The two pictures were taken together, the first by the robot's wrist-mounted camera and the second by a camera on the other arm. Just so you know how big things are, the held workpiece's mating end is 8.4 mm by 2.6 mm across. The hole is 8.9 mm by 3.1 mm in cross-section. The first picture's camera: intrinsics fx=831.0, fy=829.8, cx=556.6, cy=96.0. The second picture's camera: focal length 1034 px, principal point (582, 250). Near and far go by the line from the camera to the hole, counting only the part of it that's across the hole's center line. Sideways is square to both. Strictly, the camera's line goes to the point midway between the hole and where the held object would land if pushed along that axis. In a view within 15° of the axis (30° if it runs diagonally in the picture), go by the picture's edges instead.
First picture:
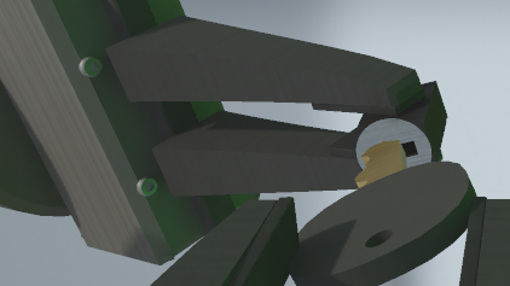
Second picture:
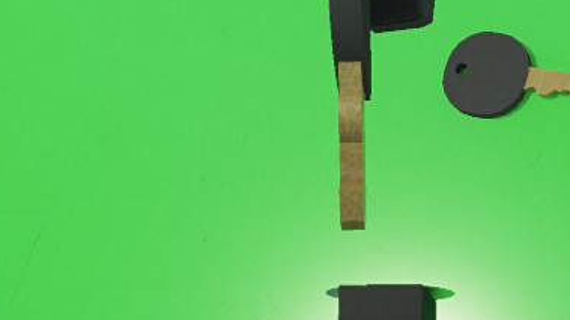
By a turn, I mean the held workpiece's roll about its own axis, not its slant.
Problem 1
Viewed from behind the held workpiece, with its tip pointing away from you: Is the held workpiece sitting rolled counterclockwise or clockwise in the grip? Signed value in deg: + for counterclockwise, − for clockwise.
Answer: +22
